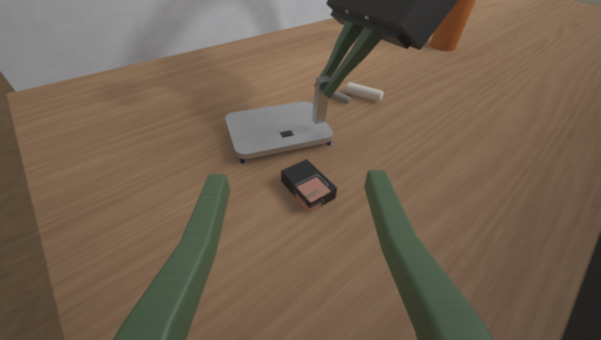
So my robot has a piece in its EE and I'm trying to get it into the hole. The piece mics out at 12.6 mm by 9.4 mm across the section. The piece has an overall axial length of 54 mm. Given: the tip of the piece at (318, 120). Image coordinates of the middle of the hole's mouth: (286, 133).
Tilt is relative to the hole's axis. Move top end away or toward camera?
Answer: away

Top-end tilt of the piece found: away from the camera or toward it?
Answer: The top end is tilted 8° toward the camera.

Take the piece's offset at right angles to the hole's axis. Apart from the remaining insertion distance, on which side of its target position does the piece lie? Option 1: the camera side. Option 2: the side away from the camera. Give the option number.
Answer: 2

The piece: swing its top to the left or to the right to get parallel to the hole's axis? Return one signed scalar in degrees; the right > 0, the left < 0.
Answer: -1

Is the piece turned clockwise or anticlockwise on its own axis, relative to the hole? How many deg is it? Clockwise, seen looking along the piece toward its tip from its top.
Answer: Hard to tell from this view: somewhere between 5° clockwise and 31° anticlockwise. A closer look or another angle would help.

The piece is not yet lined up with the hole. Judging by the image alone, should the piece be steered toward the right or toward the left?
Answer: Toward the left
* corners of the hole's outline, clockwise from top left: (279, 132), (291, 130), (294, 135), (282, 137)
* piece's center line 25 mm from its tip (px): (320, 103)
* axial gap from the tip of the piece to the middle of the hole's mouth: 12.0 mm
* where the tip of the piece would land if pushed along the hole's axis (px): (317, 129)
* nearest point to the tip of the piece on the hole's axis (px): (286, 125)
